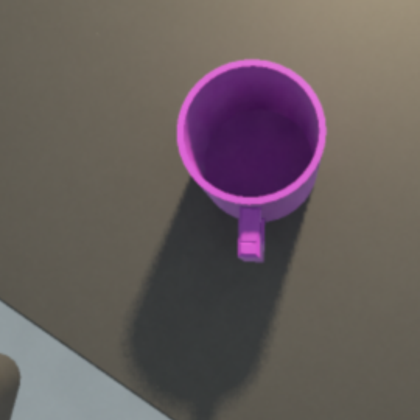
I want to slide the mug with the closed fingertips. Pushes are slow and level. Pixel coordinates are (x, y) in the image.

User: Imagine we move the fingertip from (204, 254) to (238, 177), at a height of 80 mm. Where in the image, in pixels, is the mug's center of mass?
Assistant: (256, 160)

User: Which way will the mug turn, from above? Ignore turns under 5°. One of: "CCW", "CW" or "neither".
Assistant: neither
